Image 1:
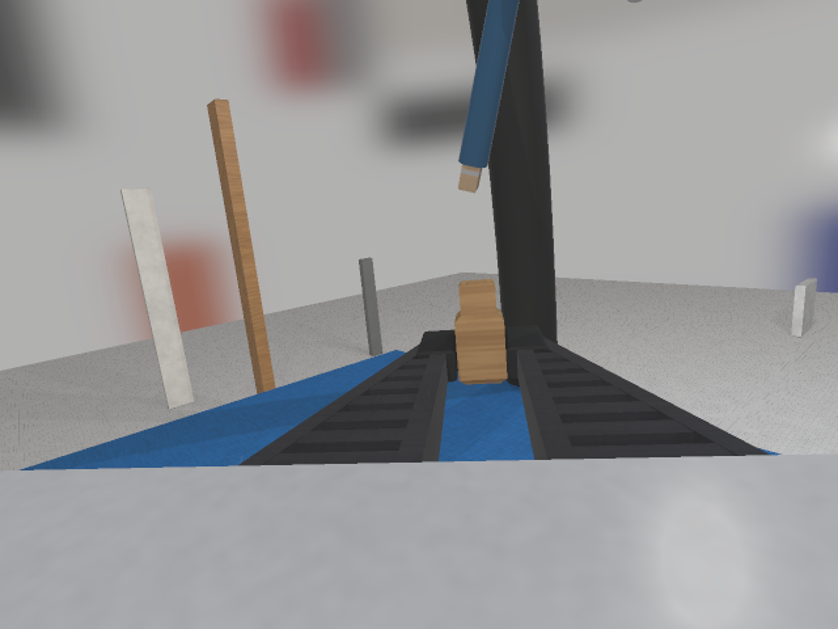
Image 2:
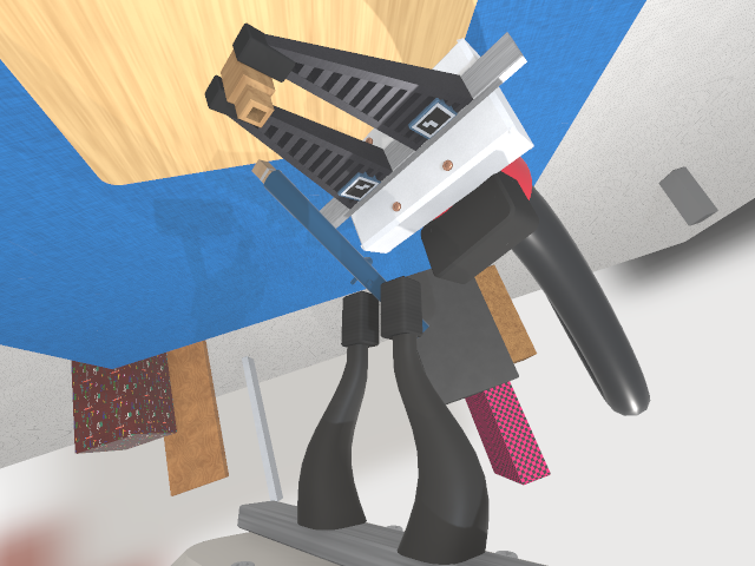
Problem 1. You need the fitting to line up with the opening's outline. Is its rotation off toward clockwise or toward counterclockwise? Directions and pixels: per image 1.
It's off toward clockwise.
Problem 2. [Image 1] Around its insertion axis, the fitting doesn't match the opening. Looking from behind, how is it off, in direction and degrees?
Clockwise by 9°
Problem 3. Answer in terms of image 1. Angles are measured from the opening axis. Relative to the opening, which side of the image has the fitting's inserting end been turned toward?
Left
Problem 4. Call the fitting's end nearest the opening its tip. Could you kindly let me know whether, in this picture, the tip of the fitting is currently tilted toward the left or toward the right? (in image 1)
The tip is tilted toward the left.
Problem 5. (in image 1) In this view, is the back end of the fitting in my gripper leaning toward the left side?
No
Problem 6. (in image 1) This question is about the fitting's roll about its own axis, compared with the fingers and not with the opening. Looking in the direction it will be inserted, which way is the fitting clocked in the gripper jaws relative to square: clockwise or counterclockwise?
Clockwise
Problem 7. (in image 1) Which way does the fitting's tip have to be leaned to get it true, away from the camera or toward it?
Toward
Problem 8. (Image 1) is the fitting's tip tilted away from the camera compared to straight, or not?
yes
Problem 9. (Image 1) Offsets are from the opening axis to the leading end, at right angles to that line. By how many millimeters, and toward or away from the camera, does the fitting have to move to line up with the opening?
3 mm toward the camera.
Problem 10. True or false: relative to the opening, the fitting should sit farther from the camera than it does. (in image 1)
False
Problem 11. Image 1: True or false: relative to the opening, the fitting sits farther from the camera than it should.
True
